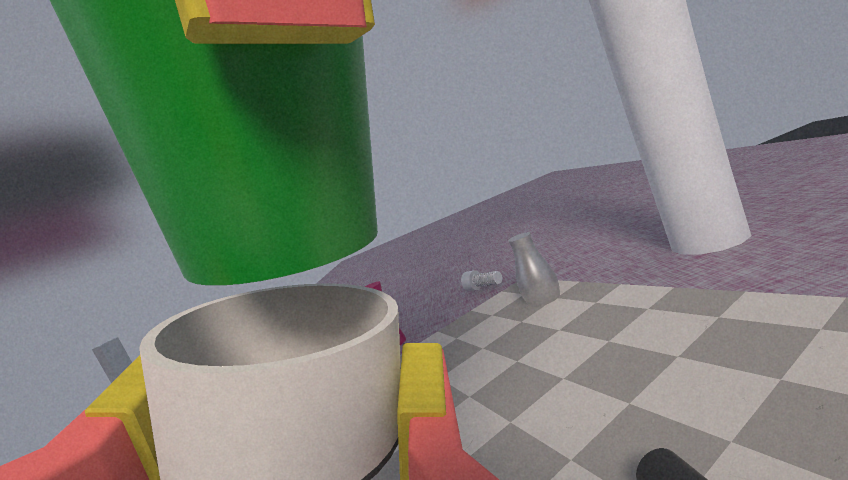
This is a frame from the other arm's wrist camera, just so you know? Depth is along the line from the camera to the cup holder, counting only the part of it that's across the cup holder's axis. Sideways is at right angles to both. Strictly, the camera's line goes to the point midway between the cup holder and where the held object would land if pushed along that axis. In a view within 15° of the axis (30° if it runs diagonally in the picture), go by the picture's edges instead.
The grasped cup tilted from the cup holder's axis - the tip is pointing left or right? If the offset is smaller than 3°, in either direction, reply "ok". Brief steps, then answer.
Tip at (287, 247)
30 mm back along its center line: (246, 85)
If it were straight, that would be at (273, 87)
The difference has a component of 26.4 px left
At about 6.04 px/mm, that's 26.4 / 6.04 = 4.4 mm
Its tail end leans asin(4.4 / 30) = 8° that way, so its tip points right
So: right
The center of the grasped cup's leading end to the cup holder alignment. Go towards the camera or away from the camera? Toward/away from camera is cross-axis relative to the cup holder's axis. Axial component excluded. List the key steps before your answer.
Tip at (287, 247), cup holder at (282, 314)
Gap along the axis ≈ 12.6 mm
Pushed straight in, it lands at (293, 308)
Its miss has a component of 5.3 px away from the camera
Scale that way ≈ 1.57 px/mm
Offset = 5.3 / 1.57 = 3.4 mm
So: towards
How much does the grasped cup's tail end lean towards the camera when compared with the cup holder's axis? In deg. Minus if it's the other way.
5
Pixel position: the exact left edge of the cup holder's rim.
(159, 333)
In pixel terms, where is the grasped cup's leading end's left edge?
(185, 270)
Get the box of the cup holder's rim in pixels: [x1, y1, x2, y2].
[155, 285, 387, 366]
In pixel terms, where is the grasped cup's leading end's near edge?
(293, 274)
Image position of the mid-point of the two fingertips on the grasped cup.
(244, 77)
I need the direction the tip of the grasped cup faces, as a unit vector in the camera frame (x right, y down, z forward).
[0.14, 0.95, 0.29]
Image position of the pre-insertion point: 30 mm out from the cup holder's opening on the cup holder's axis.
(267, 155)
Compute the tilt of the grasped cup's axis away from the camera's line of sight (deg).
76°
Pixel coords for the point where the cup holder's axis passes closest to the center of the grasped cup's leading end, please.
(276, 250)
